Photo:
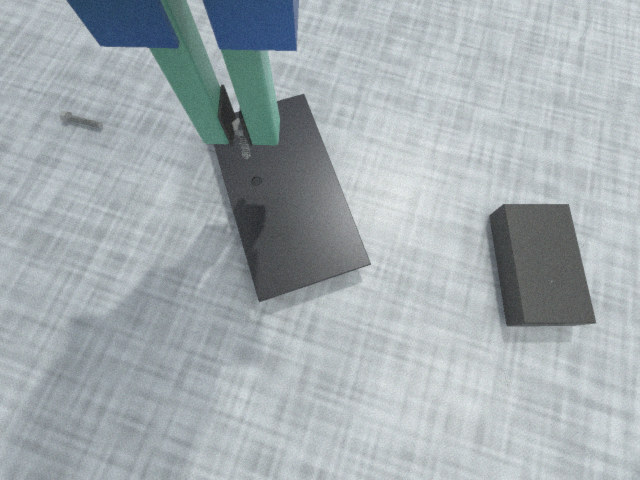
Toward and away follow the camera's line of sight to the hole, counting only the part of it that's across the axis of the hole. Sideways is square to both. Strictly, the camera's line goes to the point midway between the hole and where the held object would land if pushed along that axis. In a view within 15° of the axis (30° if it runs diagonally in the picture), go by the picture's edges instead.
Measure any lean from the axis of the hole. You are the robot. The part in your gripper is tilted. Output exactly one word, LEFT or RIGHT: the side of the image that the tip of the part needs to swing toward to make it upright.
RIGHT
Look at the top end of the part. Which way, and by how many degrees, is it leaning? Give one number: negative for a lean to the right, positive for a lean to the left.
-4°
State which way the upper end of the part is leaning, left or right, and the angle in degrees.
Right, 4 degrees
